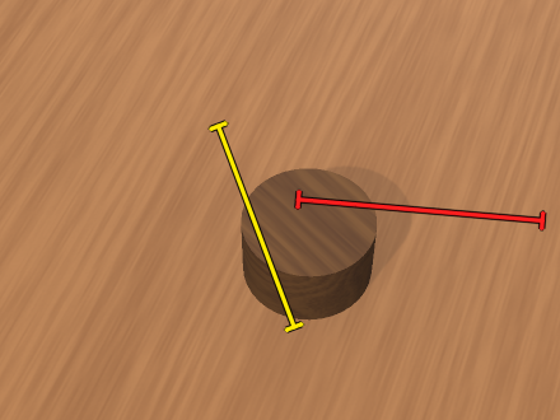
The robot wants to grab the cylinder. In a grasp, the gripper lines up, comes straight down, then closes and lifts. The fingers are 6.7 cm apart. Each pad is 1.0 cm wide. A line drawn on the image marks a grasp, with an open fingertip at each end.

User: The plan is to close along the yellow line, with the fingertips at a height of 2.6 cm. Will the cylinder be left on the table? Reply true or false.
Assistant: true
